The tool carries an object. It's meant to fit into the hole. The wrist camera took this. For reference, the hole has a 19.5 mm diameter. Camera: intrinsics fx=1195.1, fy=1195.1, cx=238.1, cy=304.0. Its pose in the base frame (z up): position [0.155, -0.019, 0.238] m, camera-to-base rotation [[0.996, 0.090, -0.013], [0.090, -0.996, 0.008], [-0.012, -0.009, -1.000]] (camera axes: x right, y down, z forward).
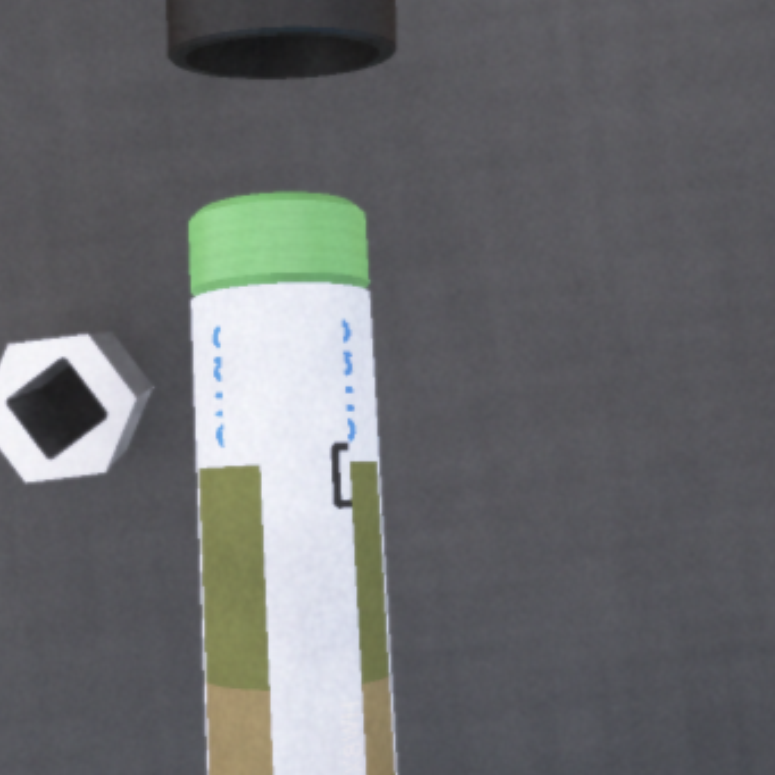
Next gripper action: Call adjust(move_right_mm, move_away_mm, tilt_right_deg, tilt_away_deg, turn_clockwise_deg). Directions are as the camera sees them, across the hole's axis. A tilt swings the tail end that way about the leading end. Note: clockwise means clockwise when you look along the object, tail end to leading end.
adjust(0.9, -0.9, -1, 8, 0)
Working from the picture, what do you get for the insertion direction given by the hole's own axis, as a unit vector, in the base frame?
[-0.11, 0.99, 0.00]
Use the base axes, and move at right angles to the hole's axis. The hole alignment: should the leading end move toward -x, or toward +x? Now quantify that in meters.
+x, 0.0009 m
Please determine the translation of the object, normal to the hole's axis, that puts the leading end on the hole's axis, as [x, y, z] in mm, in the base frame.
[0.9, 0.1, 0.9]
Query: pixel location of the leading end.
(276, 211)
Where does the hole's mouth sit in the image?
(281, 57)
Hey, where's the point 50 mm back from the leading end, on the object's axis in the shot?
(299, 727)
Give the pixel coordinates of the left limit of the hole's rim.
(185, 60)
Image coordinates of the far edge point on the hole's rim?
(281, 76)
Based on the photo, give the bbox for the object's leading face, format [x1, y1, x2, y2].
[198, 192, 354, 228]
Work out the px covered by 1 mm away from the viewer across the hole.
2.1
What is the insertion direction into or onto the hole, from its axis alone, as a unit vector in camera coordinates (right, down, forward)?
[-0.02, -1.00, 0.01]
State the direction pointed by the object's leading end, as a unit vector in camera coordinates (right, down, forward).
[-0.04, -0.99, 0.15]
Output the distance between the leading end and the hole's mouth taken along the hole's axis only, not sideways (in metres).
0.0153 m
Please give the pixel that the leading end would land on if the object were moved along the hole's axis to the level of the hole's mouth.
(272, 59)
